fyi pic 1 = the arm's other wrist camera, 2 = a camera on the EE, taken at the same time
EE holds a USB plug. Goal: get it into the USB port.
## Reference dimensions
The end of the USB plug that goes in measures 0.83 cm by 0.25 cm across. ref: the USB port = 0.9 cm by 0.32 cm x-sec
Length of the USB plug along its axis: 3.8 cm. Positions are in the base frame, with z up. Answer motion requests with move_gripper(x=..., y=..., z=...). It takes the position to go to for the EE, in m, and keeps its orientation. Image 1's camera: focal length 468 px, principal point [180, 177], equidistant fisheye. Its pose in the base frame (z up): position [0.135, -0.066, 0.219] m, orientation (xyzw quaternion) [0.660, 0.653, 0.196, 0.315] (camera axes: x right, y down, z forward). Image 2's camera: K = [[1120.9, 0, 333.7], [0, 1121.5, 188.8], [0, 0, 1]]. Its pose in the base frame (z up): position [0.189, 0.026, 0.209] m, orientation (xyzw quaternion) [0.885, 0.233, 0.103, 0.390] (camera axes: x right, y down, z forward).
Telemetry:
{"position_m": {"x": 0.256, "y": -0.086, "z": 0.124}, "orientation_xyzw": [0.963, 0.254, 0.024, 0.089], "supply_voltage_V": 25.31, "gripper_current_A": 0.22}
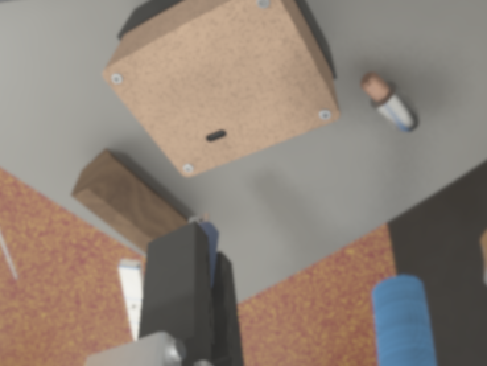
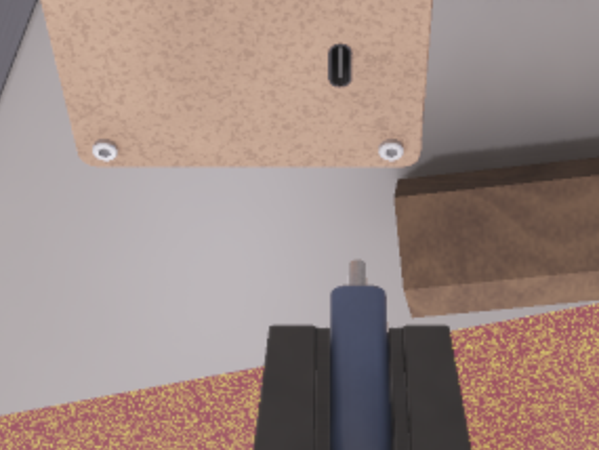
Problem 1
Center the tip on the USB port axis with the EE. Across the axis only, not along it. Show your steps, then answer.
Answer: Now at {"x": 0.256, "y": -0.086, "z": 0.124}
Move by {"x": -0.004, "y": 0.002, "z": 0.000}
x: 0.256 - 0.004 = 0.252
y: -0.086 + 0.002 = -0.084
z: 0.124 + 0.000 = 0.124
So: move_gripper(x=0.252, y=-0.084, z=0.124)
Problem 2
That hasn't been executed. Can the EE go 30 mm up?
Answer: move_gripper(x=0.256, y=-0.086, z=0.154)
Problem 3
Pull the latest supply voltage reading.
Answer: 25.31 V
